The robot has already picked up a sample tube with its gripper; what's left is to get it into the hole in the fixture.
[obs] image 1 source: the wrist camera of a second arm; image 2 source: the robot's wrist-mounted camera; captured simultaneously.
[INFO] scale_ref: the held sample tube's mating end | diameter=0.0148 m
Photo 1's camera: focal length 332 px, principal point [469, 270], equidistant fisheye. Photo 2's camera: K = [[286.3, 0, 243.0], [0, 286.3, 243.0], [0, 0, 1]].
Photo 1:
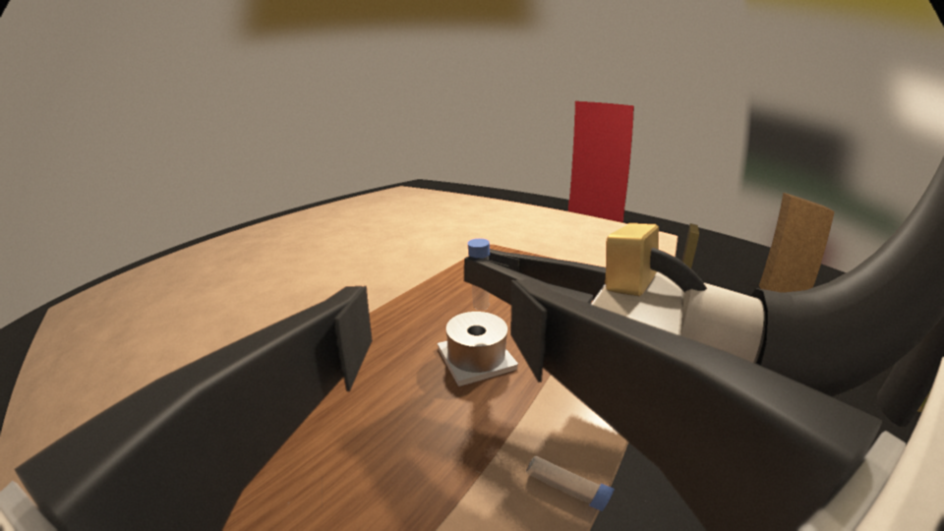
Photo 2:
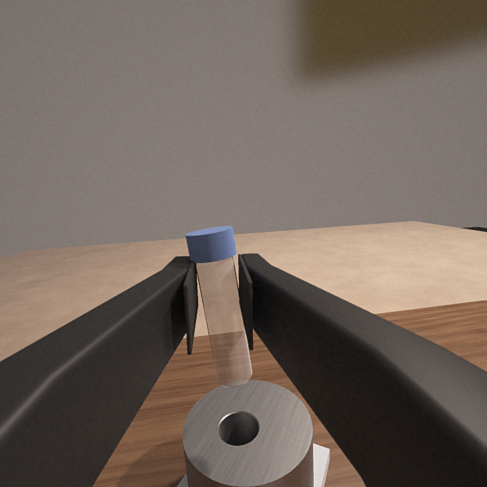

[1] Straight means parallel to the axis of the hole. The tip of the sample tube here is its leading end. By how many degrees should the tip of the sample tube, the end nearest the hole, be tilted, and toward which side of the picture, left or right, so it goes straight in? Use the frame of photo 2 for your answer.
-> 5° to the left

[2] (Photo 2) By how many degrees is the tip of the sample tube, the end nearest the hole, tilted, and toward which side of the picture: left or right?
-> 5° to the right

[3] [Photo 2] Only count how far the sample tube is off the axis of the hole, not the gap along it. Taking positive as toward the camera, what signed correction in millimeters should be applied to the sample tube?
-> -5 mm

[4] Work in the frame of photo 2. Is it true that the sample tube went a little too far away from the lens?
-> No

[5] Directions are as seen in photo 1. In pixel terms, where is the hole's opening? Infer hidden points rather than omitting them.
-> [476, 330]

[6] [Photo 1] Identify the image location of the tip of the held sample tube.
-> [481, 305]

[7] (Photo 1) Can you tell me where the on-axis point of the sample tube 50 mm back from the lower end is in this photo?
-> [479, 255]

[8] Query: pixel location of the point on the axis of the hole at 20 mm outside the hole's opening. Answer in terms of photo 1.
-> [476, 312]

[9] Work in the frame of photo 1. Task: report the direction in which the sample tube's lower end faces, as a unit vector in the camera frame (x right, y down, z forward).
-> [0.05, 0.88, 0.47]

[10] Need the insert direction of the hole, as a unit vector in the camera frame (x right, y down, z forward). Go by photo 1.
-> [-0.01, 0.91, 0.41]

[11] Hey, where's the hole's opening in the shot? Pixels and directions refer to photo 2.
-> [238, 427]

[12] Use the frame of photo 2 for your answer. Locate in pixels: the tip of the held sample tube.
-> [234, 376]

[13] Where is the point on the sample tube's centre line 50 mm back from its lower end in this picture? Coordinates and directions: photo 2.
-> [214, 260]

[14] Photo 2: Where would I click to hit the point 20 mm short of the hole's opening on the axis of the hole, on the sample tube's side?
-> [235, 387]

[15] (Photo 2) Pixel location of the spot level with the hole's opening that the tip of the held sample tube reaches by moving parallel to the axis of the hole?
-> [239, 435]

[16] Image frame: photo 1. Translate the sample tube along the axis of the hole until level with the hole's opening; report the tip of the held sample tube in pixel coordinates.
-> [480, 332]
